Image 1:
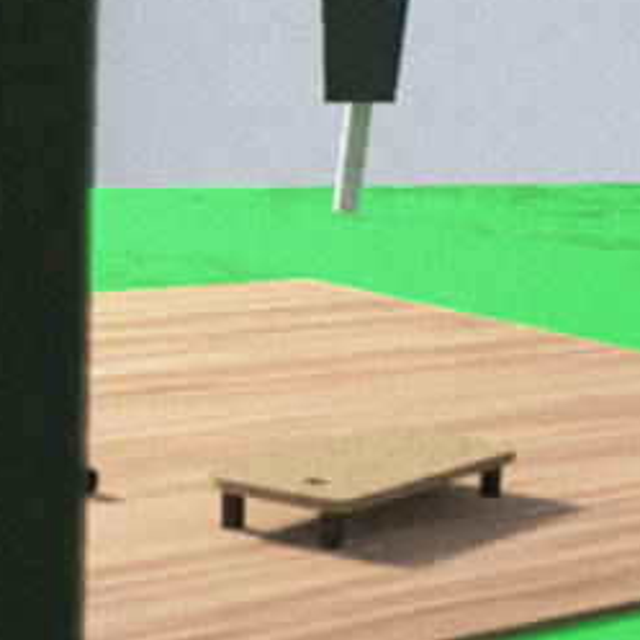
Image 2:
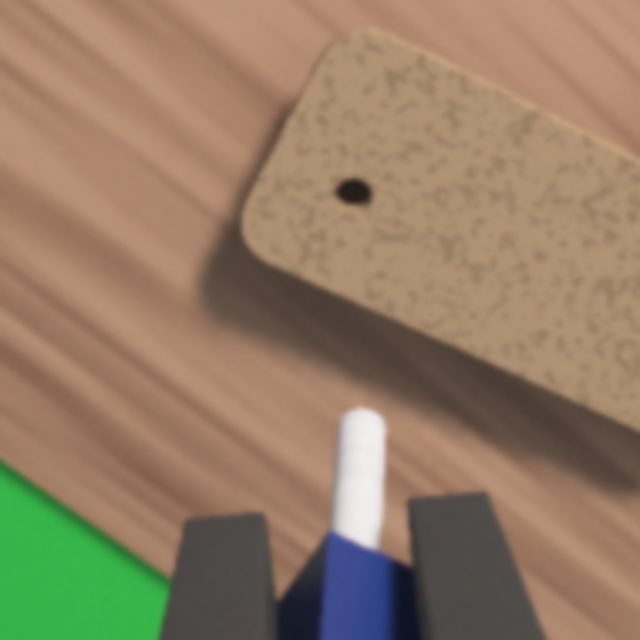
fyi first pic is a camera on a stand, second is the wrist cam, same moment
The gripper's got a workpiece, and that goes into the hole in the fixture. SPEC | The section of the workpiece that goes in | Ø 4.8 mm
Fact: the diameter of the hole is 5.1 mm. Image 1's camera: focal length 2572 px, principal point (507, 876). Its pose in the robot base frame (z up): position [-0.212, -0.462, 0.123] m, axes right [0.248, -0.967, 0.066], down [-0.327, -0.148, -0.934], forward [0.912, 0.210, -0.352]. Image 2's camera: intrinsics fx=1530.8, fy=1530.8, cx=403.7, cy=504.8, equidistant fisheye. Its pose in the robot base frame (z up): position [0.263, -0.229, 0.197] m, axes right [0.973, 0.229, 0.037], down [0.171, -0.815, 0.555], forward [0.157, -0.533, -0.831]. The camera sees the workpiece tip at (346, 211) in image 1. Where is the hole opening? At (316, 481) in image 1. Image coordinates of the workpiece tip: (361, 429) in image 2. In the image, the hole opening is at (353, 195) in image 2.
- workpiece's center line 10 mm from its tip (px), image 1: (352, 159)
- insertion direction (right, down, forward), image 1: [-0.07, 0.93, 0.35]
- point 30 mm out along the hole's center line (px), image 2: (355, 295)
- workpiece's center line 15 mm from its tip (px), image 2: (355, 524)
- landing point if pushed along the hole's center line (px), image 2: (355, 221)
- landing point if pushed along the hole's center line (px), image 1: (334, 482)
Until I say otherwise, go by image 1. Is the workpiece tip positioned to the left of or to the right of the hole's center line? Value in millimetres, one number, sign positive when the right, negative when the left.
3.6
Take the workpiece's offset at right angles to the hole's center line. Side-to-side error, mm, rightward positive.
3.6 mm
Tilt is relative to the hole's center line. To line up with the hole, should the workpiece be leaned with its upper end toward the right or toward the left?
Its upper end should be leaned toward the left.
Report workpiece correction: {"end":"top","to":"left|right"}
{"end":"top","to":"left"}
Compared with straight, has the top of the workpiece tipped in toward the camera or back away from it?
It has tipped 3 degrees in toward the camera.
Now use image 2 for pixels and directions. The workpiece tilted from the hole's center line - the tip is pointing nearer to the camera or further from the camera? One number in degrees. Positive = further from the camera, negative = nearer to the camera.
-5
